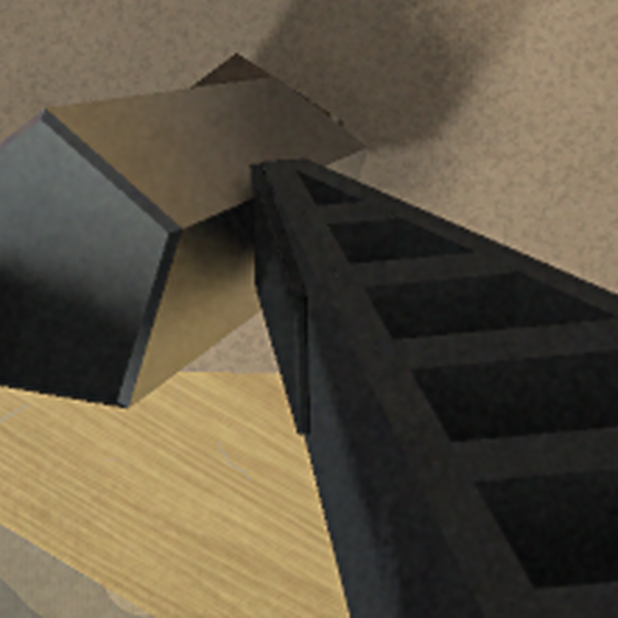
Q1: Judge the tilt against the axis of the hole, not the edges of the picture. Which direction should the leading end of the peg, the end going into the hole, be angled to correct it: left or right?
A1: left

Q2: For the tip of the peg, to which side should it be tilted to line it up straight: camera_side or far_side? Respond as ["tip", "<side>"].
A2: ["tip", "camera_side"]

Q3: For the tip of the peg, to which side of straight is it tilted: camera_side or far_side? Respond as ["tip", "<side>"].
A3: ["tip", "far_side"]

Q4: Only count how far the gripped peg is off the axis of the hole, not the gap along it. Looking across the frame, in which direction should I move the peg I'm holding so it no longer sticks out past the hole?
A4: To the left.
